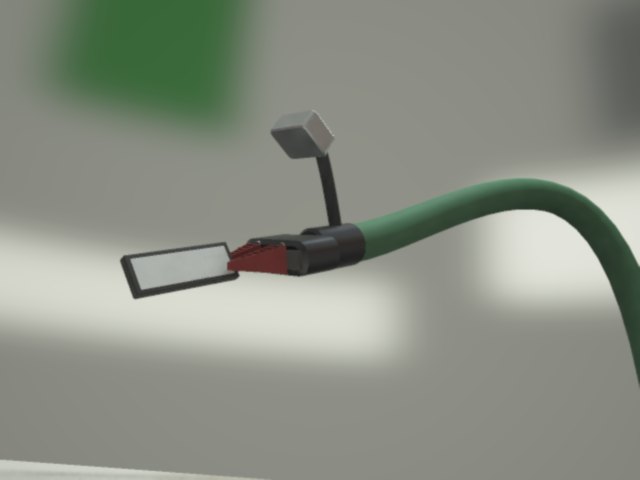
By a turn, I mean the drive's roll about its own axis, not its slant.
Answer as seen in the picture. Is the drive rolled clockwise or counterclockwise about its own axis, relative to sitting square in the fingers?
counterclockwise
